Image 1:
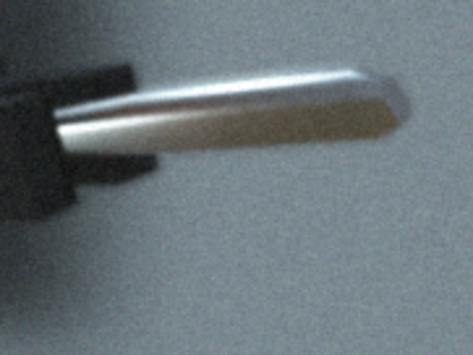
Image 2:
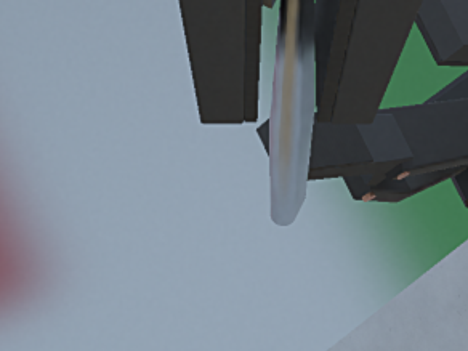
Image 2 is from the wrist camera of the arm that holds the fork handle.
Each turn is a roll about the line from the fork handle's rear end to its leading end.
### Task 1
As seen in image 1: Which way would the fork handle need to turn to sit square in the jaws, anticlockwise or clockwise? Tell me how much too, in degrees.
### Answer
26 degrees clockwise
